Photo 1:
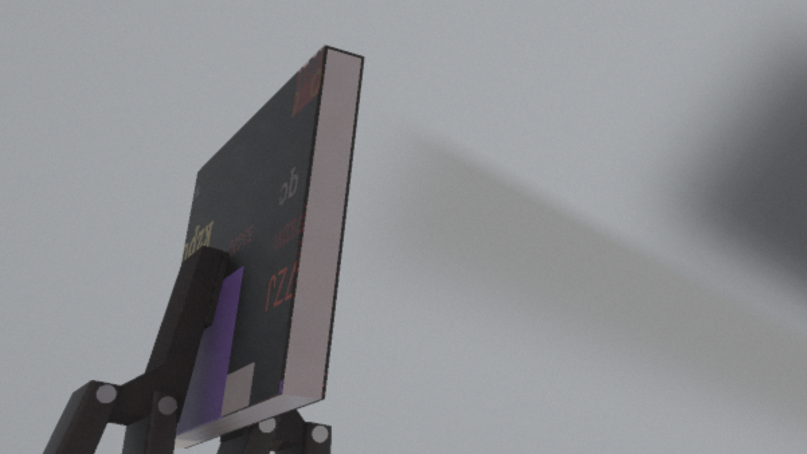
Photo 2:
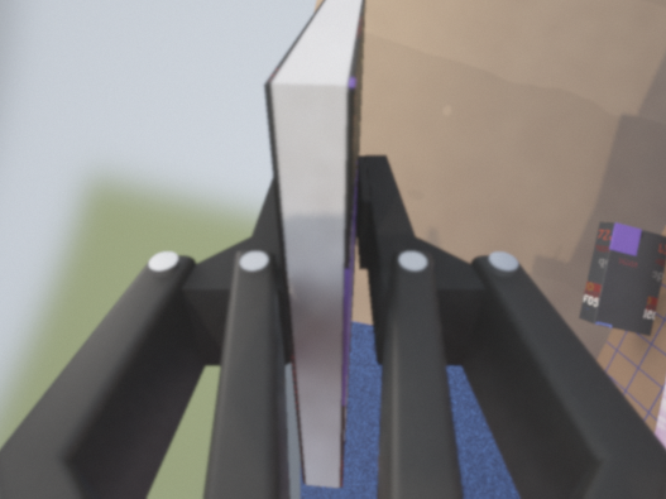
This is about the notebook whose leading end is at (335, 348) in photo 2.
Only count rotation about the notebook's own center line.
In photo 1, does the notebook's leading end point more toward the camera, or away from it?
Toward
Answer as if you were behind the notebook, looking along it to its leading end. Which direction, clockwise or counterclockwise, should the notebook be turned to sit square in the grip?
Counterclockwise
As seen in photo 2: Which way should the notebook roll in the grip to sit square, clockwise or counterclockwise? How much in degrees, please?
Counterclockwise, 5°
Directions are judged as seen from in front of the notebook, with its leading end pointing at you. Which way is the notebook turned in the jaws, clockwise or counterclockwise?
Counterclockwise
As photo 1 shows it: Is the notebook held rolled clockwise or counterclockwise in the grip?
Counterclockwise
